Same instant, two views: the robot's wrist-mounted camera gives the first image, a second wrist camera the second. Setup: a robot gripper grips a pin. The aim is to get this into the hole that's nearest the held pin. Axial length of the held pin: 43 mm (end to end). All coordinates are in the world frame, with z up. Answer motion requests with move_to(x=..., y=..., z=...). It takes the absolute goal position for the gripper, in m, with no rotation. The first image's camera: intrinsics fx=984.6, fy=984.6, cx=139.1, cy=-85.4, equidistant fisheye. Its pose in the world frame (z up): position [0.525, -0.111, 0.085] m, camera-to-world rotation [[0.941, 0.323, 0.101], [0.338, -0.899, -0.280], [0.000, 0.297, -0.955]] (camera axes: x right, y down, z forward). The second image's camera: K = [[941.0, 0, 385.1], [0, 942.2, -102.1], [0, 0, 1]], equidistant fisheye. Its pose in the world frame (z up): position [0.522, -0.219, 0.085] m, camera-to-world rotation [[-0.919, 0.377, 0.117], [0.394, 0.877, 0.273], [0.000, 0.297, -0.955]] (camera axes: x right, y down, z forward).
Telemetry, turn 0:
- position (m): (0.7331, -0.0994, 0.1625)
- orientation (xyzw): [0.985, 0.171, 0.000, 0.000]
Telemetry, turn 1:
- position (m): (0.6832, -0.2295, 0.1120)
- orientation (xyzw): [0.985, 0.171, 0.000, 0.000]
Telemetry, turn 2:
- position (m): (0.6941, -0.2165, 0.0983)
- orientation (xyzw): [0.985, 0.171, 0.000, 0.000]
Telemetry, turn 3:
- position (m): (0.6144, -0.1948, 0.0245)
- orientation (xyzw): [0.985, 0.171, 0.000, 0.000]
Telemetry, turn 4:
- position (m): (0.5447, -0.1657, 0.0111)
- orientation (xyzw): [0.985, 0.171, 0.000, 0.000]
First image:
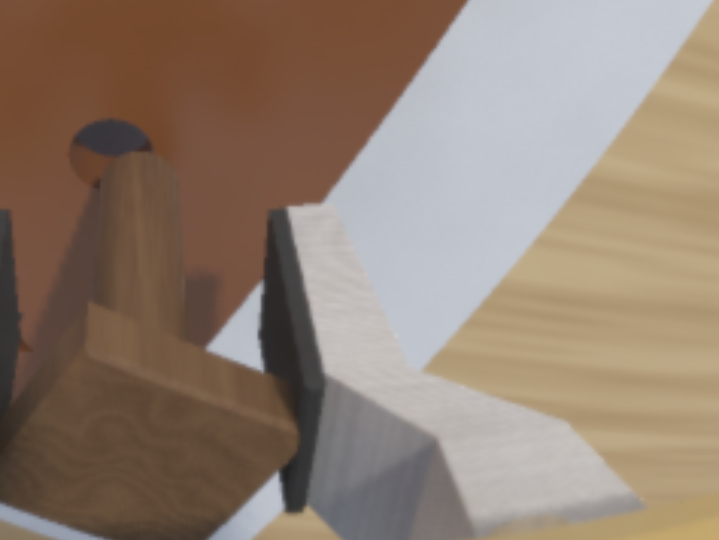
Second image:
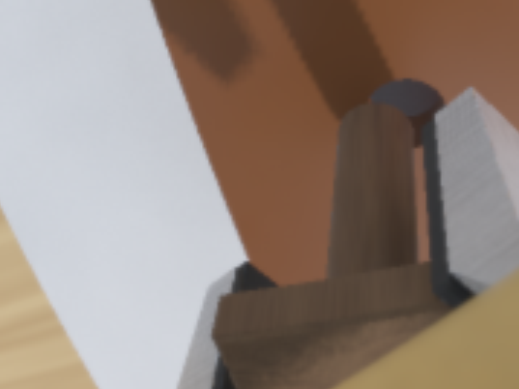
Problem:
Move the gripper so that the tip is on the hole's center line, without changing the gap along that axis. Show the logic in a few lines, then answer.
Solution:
Now at (0.5447, -0.1657, 0.0111)
Move by (-0.0036, 0.0006, 0.0000)
x: 0.5447 - 0.0036 = 0.5411
y: -0.1657 + 0.0006 = -0.1651
z: 0.0111 + 0.0000 = 0.0111
Final answer: move_to(x=0.5411, y=-0.1651, z=0.0111)
